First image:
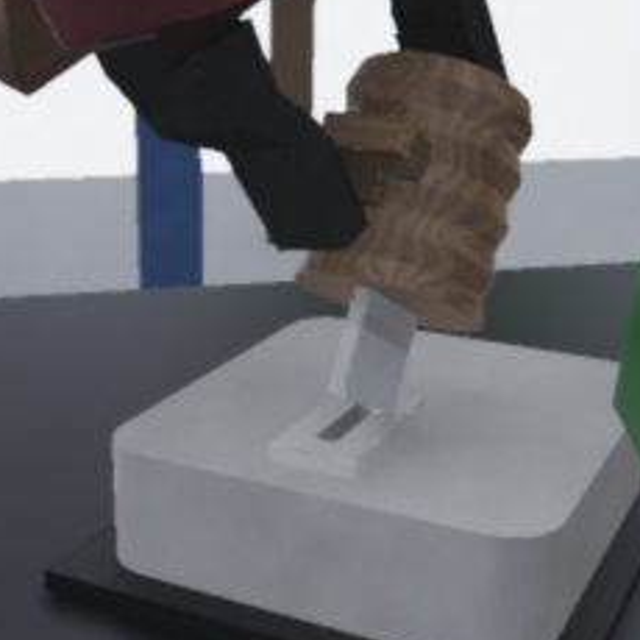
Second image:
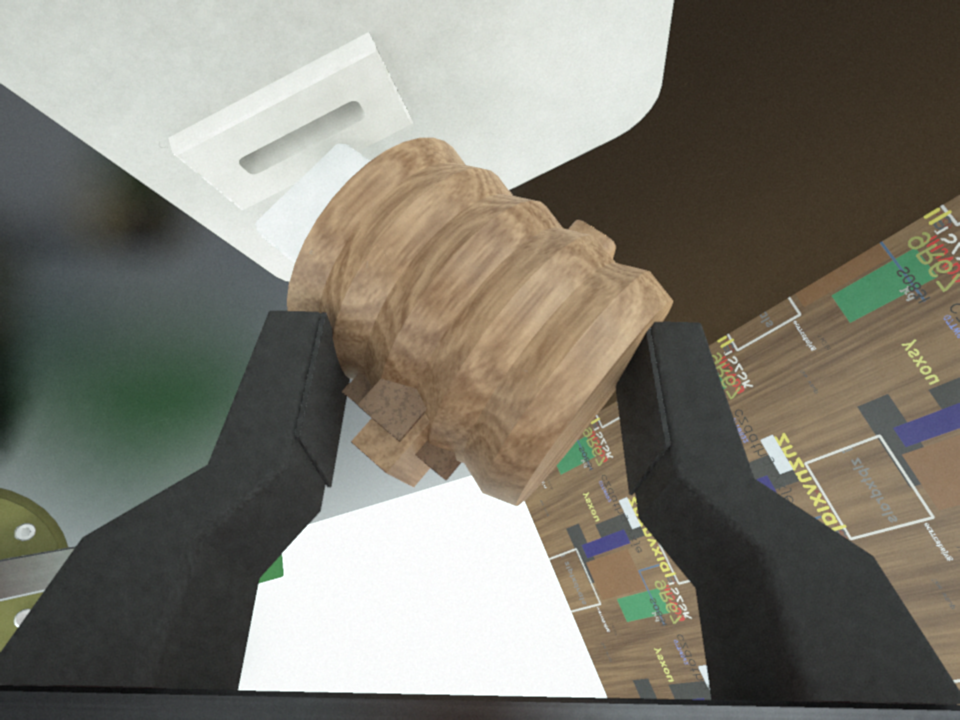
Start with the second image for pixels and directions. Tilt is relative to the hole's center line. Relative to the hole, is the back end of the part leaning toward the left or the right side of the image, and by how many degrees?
Toward the right side, 27 degrees

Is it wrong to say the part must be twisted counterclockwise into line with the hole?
No

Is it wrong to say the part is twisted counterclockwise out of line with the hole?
Yes

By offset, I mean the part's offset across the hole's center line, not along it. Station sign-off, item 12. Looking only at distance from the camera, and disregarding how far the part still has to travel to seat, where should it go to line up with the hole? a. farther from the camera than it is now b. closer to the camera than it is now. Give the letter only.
b

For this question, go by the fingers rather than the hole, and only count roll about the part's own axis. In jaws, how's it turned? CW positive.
-10°

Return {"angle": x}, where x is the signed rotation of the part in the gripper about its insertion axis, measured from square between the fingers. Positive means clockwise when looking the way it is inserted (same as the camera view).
{"angle": -10}

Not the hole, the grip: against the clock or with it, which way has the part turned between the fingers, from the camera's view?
against

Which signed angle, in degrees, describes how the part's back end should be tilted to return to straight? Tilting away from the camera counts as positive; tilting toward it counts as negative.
+6°

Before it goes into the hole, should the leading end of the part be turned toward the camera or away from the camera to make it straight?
toward

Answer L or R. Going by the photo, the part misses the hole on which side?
L
